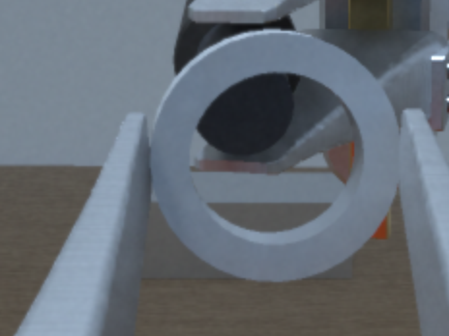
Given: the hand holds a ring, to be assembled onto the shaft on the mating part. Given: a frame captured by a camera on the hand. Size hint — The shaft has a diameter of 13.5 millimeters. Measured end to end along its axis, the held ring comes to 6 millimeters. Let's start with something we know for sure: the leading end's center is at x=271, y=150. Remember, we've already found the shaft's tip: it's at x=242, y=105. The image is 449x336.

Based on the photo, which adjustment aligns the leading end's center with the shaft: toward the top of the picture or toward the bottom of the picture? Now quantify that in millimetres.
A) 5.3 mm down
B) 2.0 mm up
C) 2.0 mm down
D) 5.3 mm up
D

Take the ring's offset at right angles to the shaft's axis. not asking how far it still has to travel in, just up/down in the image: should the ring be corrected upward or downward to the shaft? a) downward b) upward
b

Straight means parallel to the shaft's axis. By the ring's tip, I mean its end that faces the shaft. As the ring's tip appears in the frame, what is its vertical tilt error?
Tip tilted down

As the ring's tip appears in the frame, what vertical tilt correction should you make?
Tip tilted up
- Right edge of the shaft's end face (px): x=293, y=105
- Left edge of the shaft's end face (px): x=190, y=106
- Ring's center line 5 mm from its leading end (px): x=276, y=157
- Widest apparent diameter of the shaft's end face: 103 px
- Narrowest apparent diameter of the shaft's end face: 100 px
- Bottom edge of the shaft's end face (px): x=242, y=155
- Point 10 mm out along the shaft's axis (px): x=243, y=125
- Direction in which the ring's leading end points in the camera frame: [-0.08, -0.13, 0.99]

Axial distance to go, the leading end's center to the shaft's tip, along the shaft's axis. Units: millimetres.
Unclear when looking along the axis: about 0 to 7 mm. A look from the side would help.
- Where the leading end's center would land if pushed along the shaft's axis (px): x=270, y=144
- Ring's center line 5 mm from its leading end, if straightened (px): x=273, y=161
